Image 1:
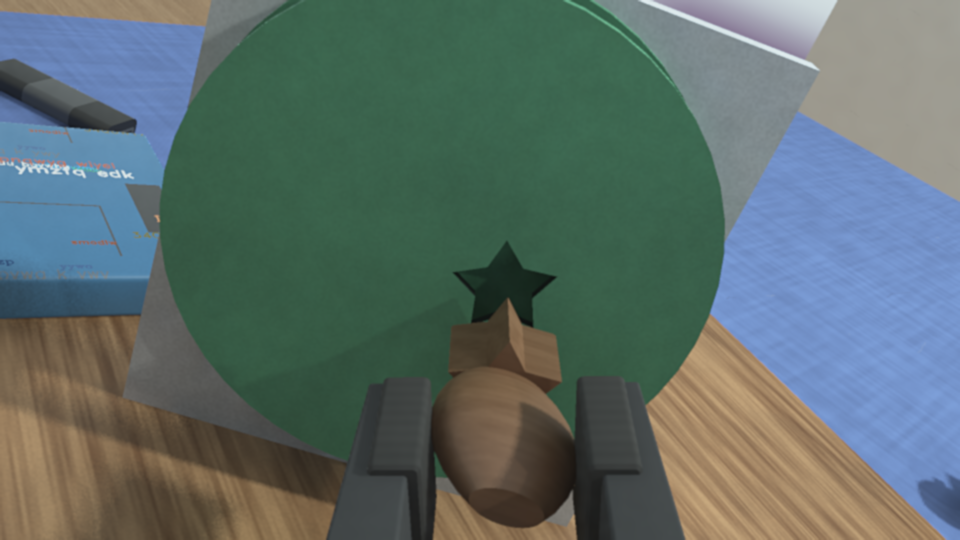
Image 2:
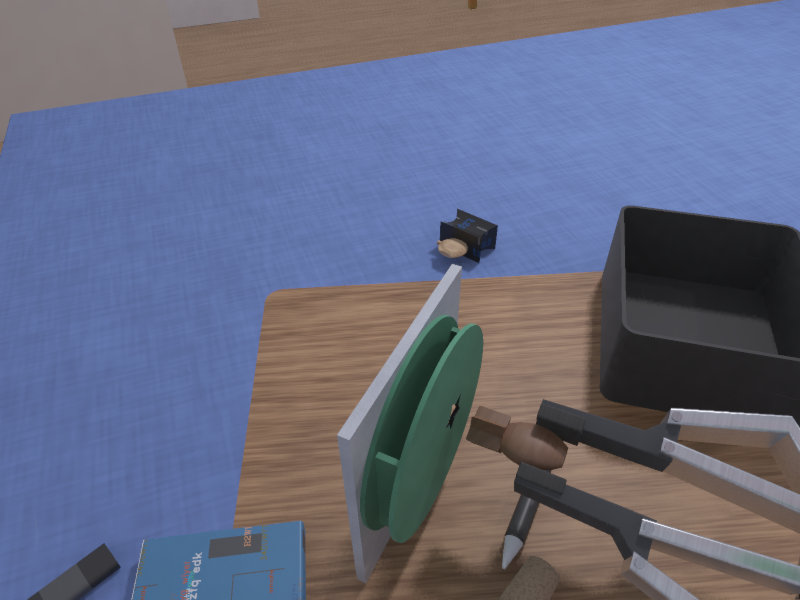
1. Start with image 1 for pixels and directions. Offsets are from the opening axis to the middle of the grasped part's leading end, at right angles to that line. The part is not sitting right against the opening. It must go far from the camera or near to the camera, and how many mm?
Near to the camera, by 6 mm.
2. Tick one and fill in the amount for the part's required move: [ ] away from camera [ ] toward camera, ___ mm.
Toward camera, 6 mm
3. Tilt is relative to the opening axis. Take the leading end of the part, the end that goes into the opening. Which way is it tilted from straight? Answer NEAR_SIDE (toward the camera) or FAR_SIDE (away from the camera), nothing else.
FAR_SIDE
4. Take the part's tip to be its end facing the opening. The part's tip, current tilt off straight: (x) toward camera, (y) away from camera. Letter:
y
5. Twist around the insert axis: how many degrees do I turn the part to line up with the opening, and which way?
3°, counterclockwise
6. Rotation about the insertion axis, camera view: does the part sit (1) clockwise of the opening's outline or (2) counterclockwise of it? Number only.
1
